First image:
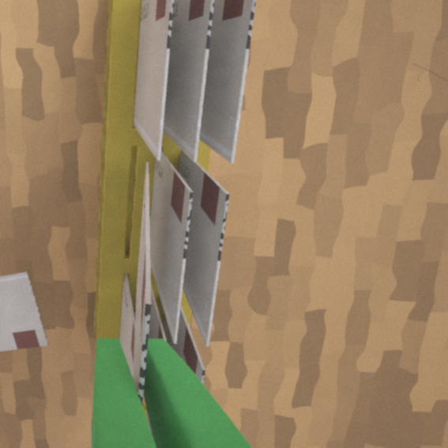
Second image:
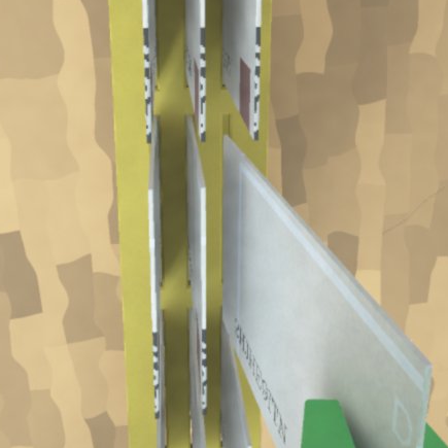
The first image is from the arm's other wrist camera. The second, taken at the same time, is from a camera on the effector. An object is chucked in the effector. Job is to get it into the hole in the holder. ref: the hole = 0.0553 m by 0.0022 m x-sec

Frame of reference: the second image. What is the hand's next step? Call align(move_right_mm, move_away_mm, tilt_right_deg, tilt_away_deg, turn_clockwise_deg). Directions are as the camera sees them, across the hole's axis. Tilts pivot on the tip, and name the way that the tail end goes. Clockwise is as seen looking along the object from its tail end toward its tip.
align(2.3, 1.2, -8, -2, 0)
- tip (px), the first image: (142,225)
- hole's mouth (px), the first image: (131,205)
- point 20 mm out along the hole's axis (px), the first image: (136,225)
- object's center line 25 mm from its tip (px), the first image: (141,257)
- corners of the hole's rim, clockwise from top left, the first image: (132,147), (137,147), (129,259), (125,258)
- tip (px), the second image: (224,230)
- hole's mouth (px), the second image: (225,203)
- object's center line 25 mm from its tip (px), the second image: (253,281)
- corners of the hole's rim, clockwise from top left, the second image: (222,115), (230,115), (228,283), (221,284)
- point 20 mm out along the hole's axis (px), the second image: (234,234)
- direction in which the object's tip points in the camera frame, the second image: [-0.26, -0.24, 0.94]
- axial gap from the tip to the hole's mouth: 19 mm
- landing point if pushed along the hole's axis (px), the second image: (217,201)
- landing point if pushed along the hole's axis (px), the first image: (136,206)
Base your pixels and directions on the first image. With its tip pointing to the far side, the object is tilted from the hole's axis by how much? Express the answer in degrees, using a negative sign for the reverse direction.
3
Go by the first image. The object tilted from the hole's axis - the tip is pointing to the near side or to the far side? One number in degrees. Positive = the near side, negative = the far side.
-3
